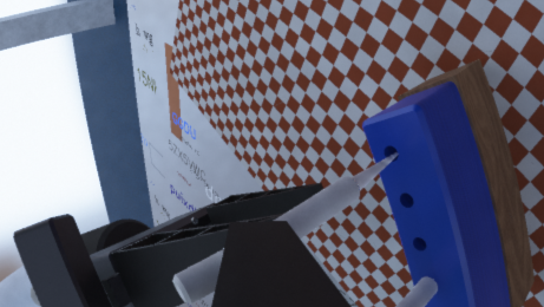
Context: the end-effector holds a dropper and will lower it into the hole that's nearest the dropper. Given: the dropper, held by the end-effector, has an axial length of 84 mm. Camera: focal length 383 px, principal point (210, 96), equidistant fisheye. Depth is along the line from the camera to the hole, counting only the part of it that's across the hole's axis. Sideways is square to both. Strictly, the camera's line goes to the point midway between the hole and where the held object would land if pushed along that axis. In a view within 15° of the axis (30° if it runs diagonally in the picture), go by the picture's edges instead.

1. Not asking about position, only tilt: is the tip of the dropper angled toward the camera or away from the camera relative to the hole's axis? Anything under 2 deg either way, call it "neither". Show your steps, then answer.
Tip at (396, 153)
50 mm back along its center line: (287, 229)
If it were straight, that would be at (295, 222)
The difference has a component of 11.5 px away from the camera
At about 2.01 px/mm, that's 11.5 / 2.01 = 5.7 mm
Its back end leans asin(5.7 / 50) = 7° that way, so its tip points toward the camera
So: toward
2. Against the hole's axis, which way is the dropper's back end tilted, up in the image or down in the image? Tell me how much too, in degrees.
down, 1 deg
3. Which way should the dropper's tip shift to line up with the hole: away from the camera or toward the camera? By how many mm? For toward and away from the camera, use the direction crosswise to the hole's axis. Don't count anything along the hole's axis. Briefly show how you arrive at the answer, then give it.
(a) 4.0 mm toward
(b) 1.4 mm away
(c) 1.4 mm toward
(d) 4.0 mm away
Tip at (396, 153), hole at (391, 153)
Gap along the axis ≈ 2.3 mm
Pushed straight in, it lands at (400, 151)
Its miss has a component of 8.8 px toward the camera
Scale that way ≈ 2.19 px/mm
Offset = 8.8 / 2.19 = 4.0 mm
So: d
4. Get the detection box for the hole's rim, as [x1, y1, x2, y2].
[384, 145, 398, 161]
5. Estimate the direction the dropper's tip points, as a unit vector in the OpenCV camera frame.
[0.85, -0.34, 0.40]
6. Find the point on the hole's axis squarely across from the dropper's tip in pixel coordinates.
(387, 156)
